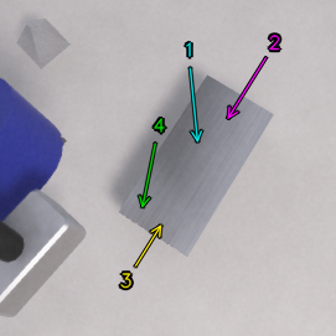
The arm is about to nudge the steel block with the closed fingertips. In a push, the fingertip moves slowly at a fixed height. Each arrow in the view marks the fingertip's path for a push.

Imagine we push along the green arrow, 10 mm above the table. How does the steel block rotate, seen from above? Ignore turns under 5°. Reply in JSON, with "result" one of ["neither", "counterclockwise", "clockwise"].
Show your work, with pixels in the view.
The push goes from [155, 143] to [142, 206].
In the view, it goes mostly down.
The center of mass is at [196, 167].
The push's line passes left of the center of mass.
Pushing down, left of the center of mass, turns it counterclockwise.
Answer: {"result": "counterclockwise"}
